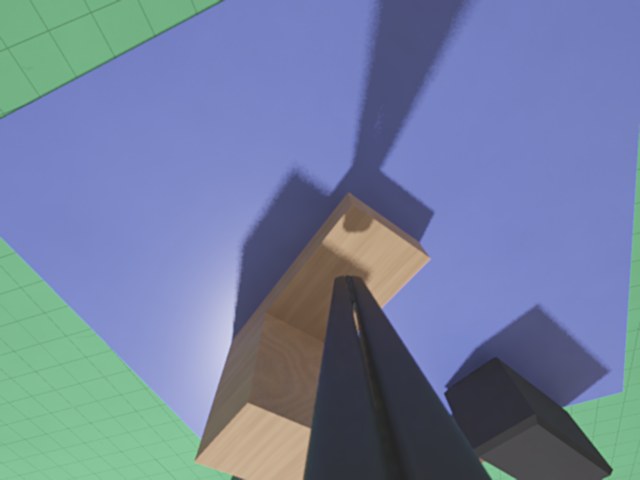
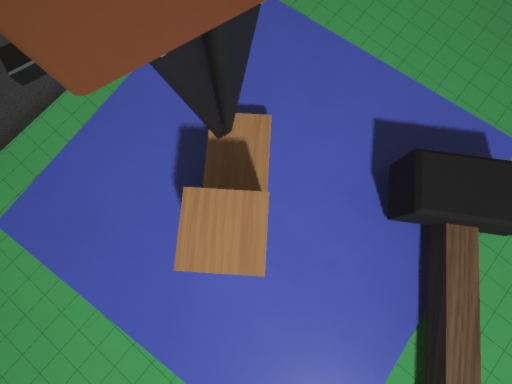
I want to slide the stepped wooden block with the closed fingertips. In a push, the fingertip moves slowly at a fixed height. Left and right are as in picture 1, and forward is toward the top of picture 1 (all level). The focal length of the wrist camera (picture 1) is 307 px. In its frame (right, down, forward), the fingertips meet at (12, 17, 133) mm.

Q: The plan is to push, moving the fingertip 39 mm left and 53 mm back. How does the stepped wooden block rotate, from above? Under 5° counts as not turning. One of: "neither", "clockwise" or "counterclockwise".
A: counterclockwise
